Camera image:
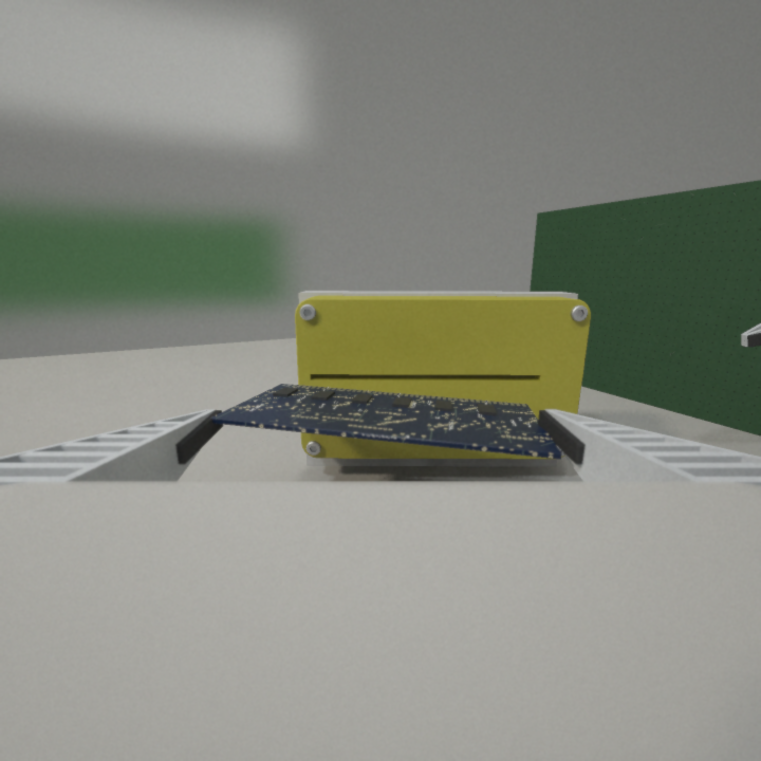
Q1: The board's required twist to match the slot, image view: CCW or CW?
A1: CCW
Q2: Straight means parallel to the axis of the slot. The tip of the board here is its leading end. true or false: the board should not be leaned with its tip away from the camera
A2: true
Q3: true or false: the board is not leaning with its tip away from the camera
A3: false
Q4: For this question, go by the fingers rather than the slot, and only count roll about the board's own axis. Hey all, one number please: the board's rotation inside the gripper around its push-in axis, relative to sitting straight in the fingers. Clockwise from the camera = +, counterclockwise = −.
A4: 3°
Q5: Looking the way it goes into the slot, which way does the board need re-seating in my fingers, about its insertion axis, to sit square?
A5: Counterclockwise
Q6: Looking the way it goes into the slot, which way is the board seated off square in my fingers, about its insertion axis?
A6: Clockwise
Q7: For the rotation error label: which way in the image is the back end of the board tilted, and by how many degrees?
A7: Left, 9°
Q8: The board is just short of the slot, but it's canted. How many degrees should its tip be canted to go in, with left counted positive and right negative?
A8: +9°
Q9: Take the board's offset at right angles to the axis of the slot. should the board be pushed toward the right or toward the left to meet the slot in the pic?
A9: toward the right
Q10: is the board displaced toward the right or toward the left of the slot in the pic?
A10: toward the left
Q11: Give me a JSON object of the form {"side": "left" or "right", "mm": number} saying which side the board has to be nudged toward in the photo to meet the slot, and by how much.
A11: {"side": "right", "mm": 12.0}
